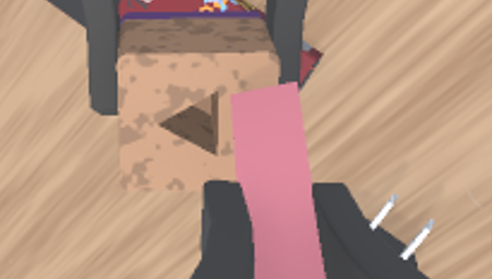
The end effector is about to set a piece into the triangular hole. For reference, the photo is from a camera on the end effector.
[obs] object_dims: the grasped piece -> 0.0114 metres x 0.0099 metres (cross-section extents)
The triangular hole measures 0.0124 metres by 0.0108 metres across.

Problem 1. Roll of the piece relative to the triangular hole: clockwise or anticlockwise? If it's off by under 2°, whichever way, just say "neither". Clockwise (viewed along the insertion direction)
Clockwise

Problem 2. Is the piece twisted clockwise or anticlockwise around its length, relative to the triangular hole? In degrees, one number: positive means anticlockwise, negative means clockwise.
-16

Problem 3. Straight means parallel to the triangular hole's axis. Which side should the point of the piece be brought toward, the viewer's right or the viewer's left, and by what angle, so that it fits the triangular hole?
The viewer's left, 6°

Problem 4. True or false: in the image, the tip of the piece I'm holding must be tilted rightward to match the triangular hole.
False
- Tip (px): [267, 102]

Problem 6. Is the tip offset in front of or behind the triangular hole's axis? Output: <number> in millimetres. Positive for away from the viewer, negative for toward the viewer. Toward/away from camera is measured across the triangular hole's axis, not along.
-1.8

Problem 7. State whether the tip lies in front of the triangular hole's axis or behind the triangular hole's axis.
In front
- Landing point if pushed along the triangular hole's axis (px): [265, 98]
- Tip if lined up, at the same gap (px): [198, 128]
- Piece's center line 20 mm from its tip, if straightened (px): [281, 149]
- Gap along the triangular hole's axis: 2.2 mm
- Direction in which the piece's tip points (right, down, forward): [0.01, -0.71, 0.70]
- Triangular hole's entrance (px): [197, 124]

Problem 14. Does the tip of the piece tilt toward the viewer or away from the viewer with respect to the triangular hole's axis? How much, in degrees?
18° toward

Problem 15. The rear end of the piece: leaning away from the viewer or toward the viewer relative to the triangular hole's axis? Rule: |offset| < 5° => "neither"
Away
